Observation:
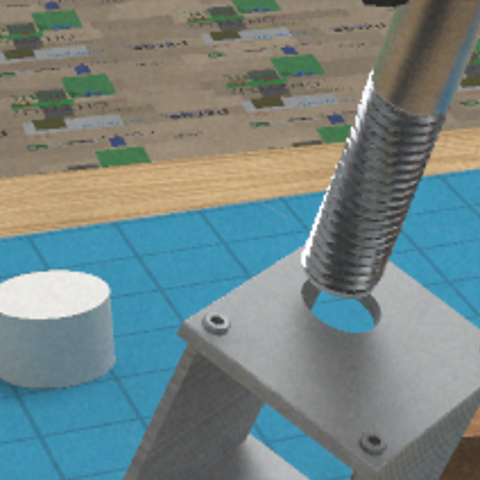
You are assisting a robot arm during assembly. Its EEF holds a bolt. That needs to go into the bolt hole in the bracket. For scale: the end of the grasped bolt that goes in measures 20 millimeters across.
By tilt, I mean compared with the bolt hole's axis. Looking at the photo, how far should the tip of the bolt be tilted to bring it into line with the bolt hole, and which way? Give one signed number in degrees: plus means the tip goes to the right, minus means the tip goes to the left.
-3.8°
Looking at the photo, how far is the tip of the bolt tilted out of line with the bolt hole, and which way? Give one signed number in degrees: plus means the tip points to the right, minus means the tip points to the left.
3.8°
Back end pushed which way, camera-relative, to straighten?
Away from the camera.
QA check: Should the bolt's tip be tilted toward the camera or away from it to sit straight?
The tip should be tilted 8.2° toward the camera.
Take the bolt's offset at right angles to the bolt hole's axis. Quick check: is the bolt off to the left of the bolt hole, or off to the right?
It's off to the left.
